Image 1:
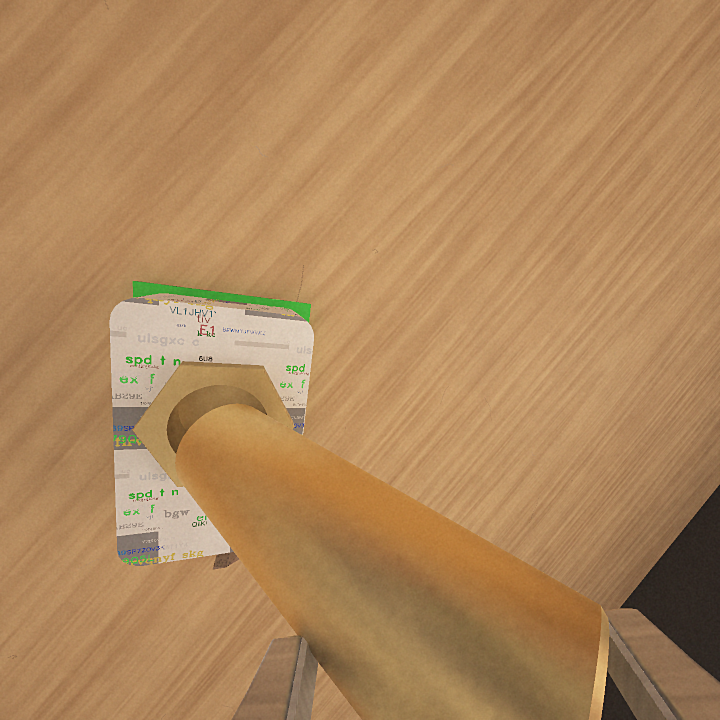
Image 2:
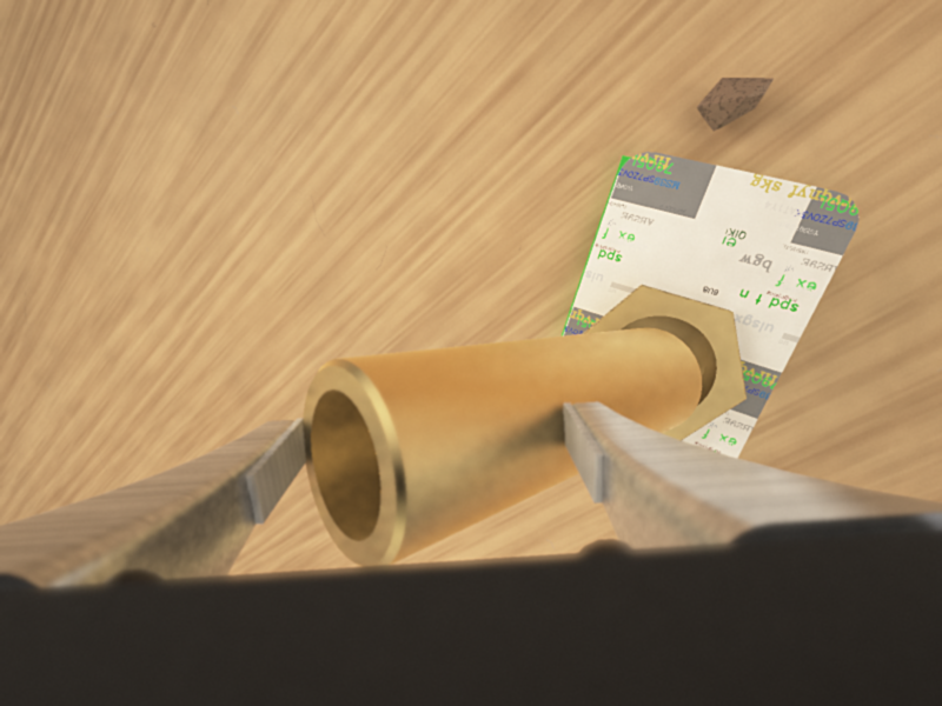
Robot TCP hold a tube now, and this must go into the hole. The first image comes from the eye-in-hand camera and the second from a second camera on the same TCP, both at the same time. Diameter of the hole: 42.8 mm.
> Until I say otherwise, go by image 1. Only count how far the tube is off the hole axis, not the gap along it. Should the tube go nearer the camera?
No

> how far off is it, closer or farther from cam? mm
closer, 1.4 mm

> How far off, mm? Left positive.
-4.4 mm

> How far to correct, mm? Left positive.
4.4 mm

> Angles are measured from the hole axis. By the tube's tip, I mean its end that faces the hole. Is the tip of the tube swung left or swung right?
It's swung left.

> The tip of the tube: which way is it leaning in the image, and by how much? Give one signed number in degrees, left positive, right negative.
27°
